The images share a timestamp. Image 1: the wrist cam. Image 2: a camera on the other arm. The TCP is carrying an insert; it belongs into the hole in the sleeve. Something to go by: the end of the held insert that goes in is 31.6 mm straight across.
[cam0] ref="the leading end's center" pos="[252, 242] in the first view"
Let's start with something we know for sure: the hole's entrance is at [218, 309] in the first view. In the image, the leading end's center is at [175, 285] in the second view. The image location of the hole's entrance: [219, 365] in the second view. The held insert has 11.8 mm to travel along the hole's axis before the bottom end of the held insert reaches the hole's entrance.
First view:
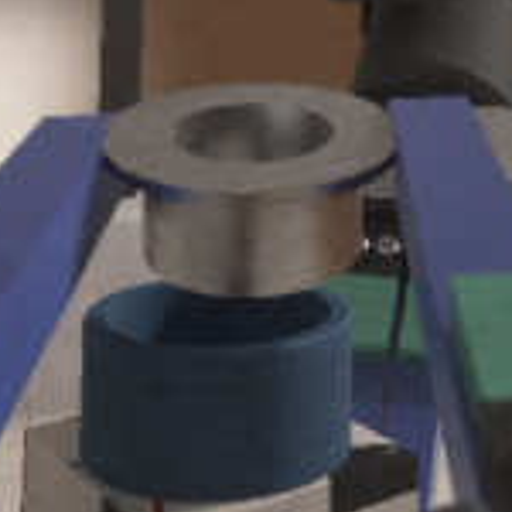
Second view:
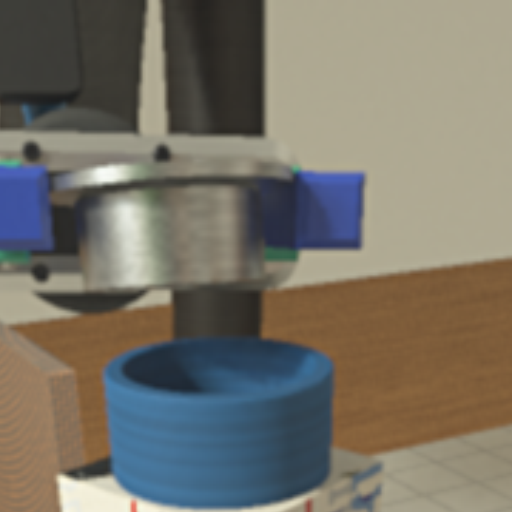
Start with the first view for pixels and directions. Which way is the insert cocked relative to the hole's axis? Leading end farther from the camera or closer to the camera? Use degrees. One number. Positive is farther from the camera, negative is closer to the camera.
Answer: 12.4

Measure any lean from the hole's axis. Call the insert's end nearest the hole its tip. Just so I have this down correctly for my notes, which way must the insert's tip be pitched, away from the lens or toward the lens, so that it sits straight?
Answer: Toward

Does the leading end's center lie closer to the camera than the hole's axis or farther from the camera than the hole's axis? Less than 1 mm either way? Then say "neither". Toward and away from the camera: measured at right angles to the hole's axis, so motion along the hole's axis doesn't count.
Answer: Closer

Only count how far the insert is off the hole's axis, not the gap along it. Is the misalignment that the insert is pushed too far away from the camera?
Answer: No

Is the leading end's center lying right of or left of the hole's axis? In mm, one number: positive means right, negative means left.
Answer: 4.8

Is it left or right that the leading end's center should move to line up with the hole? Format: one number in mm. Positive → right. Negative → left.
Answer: -4.8

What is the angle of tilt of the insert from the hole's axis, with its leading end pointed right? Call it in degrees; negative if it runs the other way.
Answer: 0.9
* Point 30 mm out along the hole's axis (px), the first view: [221, 105]
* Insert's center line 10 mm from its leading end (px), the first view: [252, 175]
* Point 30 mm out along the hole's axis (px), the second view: [213, 172]
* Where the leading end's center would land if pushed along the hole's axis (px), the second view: [179, 354]
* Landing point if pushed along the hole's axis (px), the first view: [251, 328]

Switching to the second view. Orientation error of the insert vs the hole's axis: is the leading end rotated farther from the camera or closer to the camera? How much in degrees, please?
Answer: 12.2 degrees closer

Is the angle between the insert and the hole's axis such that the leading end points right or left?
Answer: Right

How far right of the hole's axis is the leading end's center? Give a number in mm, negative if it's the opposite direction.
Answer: -7.0

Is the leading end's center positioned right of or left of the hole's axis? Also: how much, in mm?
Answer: 7.0 mm left
